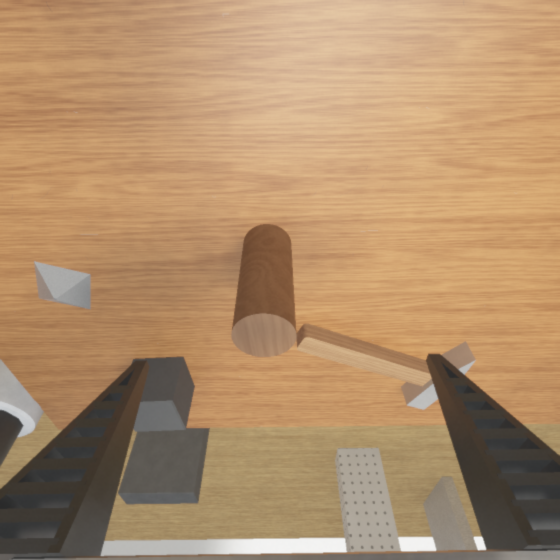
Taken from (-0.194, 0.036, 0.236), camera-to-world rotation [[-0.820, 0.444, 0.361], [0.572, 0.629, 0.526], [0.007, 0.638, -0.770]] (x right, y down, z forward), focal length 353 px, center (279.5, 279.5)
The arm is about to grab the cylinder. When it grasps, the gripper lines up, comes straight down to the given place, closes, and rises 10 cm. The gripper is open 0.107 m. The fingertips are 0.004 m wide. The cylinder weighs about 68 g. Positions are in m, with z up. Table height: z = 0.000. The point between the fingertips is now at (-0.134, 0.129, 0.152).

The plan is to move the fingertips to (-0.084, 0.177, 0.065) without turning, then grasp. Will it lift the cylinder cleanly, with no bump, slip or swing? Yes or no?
No

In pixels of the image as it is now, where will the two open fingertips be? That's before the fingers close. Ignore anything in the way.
(187, 321) and (340, 317)
